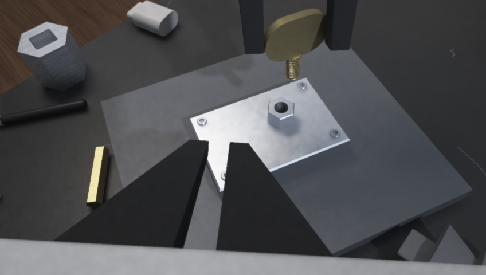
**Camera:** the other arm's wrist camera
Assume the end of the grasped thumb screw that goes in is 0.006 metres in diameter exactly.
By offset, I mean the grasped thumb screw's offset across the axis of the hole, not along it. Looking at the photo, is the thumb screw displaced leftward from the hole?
No
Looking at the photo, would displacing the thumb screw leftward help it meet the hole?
Yes
